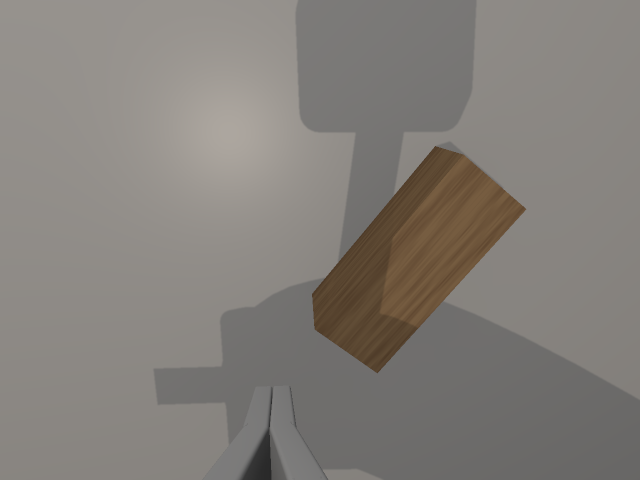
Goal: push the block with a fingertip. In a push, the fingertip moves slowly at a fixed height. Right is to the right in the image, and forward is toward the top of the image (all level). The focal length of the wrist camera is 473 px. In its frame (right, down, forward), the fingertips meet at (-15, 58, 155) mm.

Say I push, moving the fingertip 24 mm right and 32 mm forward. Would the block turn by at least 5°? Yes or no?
No

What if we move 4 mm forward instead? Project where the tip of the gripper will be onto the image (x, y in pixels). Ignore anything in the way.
(273, 407)

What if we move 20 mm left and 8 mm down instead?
(218, 404)
